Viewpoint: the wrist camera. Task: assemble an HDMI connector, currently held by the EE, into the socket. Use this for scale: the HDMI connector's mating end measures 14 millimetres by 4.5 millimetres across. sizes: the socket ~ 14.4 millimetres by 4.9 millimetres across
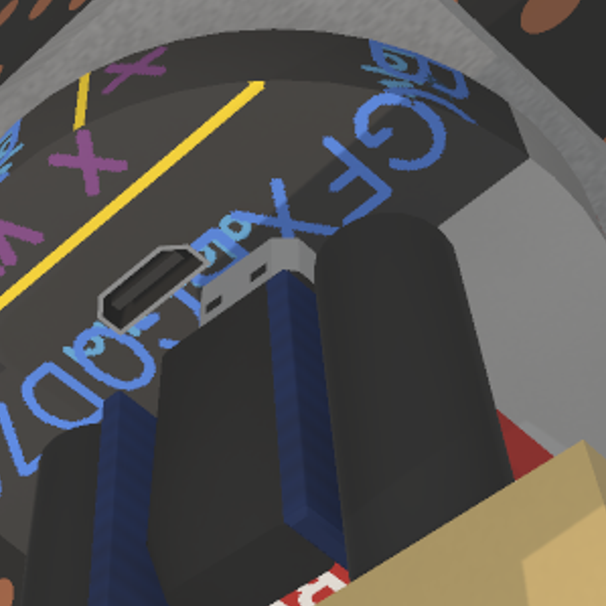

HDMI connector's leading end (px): (251, 274)
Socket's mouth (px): (147, 285)
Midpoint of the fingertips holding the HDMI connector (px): (237, 371)
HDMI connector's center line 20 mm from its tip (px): (250, 416)
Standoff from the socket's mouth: 15.0 mm
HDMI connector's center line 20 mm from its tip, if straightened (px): (260, 413)
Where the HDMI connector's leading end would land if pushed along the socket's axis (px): (245, 189)
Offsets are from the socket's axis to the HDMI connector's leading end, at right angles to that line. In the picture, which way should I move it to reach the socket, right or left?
left
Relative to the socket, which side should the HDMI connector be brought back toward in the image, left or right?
Left
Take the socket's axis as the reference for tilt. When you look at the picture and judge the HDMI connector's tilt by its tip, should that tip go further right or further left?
The tip should go further left.
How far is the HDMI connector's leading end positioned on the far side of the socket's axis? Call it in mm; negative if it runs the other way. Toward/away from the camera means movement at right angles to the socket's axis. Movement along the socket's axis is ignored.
-13.7
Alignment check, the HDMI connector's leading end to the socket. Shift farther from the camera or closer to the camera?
Farther
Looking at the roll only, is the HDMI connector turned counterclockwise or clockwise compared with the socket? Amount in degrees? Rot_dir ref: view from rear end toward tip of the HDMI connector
1.1° clockwise
